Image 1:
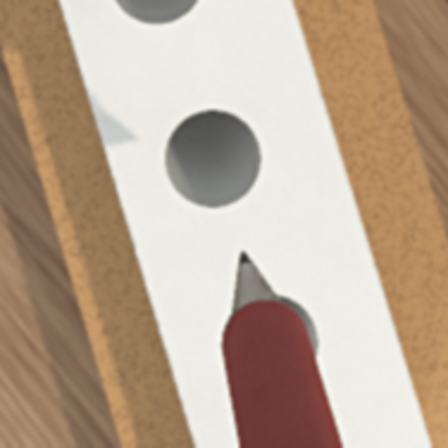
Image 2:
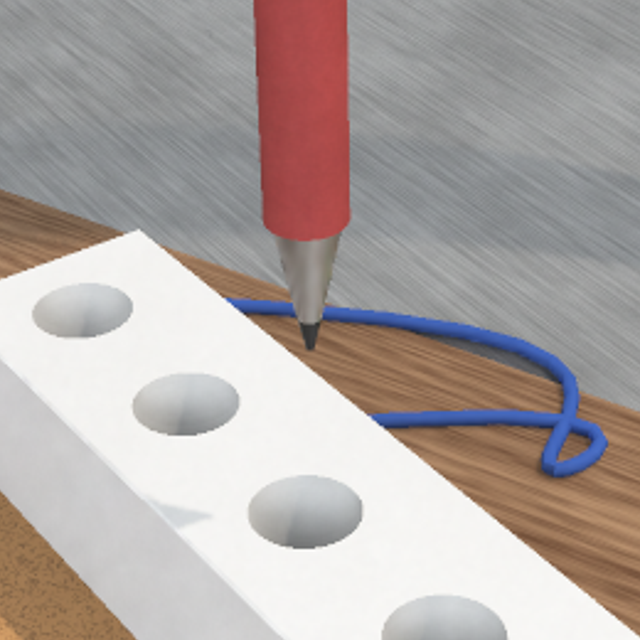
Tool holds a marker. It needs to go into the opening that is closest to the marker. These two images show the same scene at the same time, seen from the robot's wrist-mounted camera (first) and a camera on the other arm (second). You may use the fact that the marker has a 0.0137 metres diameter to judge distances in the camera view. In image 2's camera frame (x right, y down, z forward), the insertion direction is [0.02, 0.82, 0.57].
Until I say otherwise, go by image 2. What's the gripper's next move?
It's lined up and straight, so guide it straight in.
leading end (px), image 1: (243, 254)
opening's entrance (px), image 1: (213, 158)
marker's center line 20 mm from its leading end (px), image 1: (260, 325)
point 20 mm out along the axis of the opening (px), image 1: (224, 209)
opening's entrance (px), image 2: (305, 511)
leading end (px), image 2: (310, 348)
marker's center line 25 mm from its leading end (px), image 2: (306, 216)
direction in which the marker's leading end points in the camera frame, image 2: [0.02, 0.82, 0.56]
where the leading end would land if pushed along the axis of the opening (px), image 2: (314, 511)
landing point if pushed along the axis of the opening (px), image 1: (220, 161)
